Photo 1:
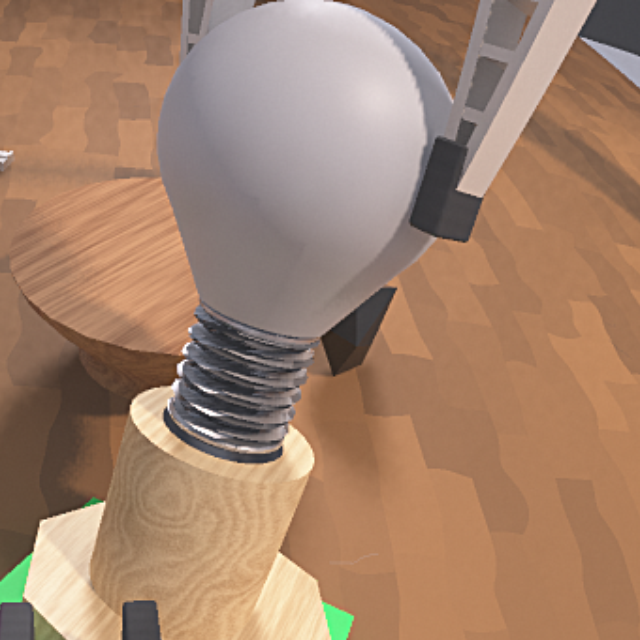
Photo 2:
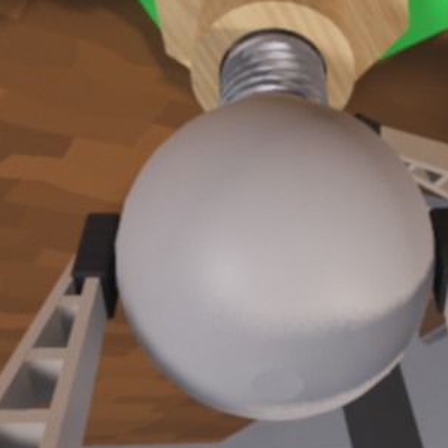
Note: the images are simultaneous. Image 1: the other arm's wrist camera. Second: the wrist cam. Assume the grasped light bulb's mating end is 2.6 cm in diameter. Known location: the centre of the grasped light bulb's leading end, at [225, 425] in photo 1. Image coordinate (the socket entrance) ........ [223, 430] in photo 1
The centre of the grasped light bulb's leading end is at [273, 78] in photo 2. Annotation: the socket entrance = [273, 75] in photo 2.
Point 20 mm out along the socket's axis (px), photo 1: [251, 343]
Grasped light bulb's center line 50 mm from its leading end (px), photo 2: [275, 218]
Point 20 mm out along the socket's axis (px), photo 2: [273, 123]
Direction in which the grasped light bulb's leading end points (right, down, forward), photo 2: [-0.02, -0.57, 0.82]
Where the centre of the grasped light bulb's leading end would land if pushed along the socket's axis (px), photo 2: [273, 75]
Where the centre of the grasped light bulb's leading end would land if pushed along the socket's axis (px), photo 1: [223, 430]
